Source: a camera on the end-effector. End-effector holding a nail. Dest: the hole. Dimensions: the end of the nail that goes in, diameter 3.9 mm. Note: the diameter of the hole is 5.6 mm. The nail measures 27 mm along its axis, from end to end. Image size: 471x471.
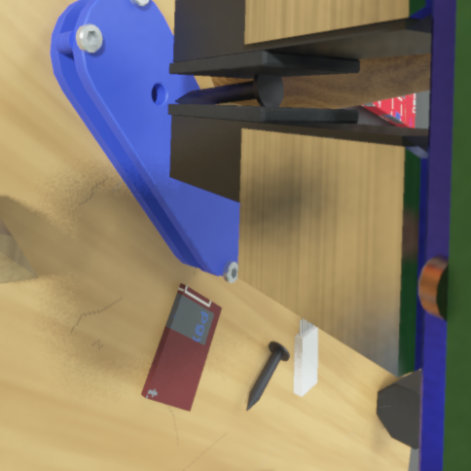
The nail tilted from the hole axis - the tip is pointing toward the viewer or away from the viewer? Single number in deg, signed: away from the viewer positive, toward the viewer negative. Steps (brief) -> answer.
Tip at (175, 101)
20 mm back along its center line: (240, 91)
If it were straight, that would be at (247, 99)
The difference has a component of 5.9 px toward the viewer
At about 2.53 px/mm, that's 5.9 / 2.53 = 2.3 mm
Its back end leans asin(2.3 / 20) = 7° that way, so its tip points away from the viewer
=> 7
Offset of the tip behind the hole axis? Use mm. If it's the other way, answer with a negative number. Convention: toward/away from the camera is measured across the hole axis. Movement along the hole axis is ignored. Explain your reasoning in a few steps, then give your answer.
Tip at (175, 101), hole at (159, 94)
Gap along the axis ≈ 6.1 mm
Pushed straight in, it lands at (157, 101)
Its miss has a component of 2.6 px toward the viewer
Scale that way ≈ 2.62 px/mm
Offset = 2.6 / 2.62 = 1.0 mm
=> -1.0
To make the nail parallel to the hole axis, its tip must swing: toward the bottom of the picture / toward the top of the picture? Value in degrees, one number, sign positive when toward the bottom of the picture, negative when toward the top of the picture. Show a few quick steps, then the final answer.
Tip at (175, 101)
20 mm back along its center line: (240, 91)
If it were straight, that would be at (247, 99)
The difference has a component of 8.0 px toward the top of the picture
At about 4.75 px/mm, that's 8.0 / 4.75 = 1.7 mm
Its back end leans asin(1.7 / 20) = 5° that way, so its tip points toward the bottom of the picture
=> -5
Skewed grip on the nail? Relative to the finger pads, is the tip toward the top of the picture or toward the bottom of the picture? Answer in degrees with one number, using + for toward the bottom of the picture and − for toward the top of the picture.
7
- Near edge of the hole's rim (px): (152, 94)
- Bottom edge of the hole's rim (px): (160, 105)
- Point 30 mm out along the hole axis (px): (267, 89)
